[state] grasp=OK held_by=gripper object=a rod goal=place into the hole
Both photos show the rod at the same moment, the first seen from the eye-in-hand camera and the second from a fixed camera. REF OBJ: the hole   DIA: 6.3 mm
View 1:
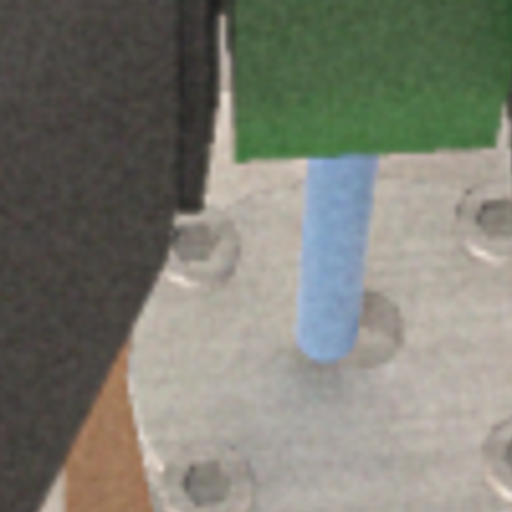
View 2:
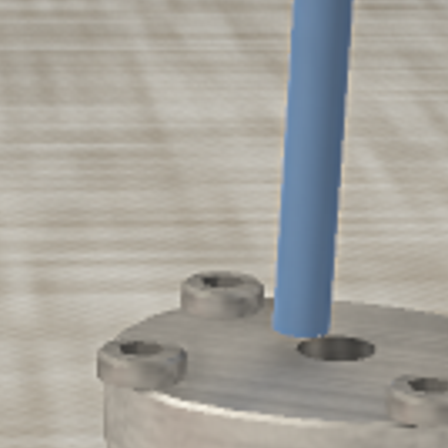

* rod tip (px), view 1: [326, 332]
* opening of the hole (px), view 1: [362, 329]
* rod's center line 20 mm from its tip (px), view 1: [337, 216]
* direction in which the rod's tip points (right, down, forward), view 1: [-0.04, 0.50, 0.87]
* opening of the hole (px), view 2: [336, 348]
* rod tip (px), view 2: [301, 328]
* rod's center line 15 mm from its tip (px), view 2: [313, 142]
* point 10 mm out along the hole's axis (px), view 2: [340, 225]
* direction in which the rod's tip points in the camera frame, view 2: [-0.08, 0.93, 0.35]
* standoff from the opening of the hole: 1.6 mm
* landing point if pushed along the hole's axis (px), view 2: [300, 347]
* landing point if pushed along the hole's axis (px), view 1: [326, 340]
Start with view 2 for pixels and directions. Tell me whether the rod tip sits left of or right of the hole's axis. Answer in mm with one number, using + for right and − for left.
-2.8
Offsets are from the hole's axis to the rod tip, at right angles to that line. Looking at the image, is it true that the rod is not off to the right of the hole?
Yes
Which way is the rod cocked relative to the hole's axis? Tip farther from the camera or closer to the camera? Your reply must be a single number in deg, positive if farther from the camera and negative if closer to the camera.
+1
